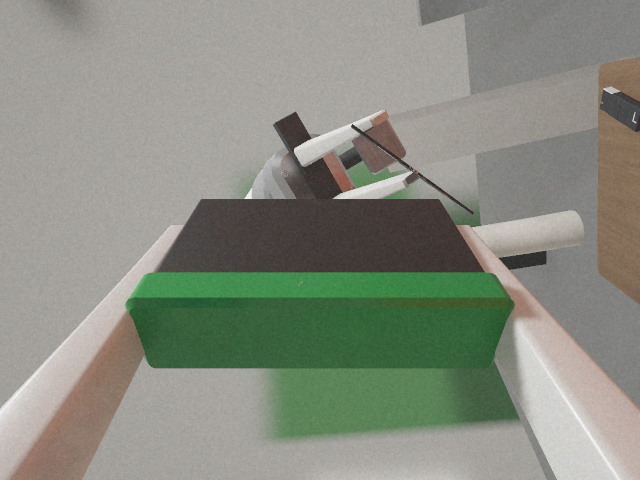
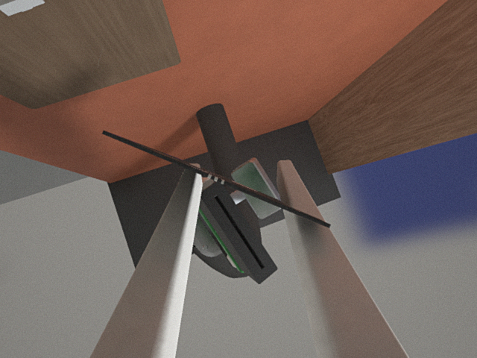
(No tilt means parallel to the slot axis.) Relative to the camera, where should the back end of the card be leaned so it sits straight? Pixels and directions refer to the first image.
Toward the camera
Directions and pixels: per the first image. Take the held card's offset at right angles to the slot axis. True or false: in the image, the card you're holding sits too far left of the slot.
False
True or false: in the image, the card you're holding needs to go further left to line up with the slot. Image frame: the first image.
True
